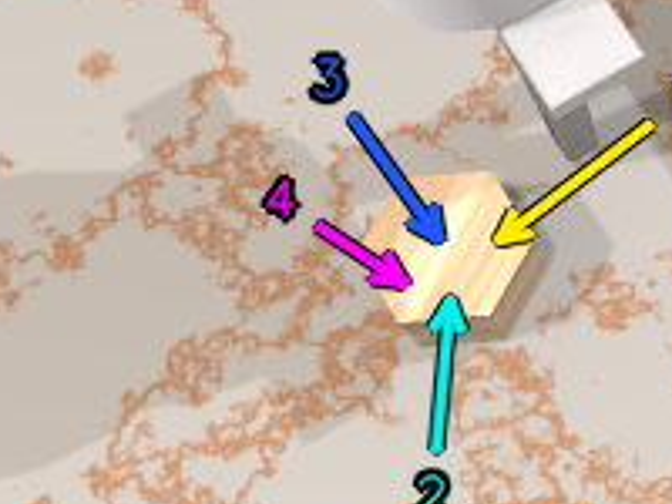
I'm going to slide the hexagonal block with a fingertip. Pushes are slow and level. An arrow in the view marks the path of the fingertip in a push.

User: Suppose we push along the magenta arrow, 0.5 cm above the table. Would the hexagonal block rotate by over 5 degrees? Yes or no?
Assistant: Yes
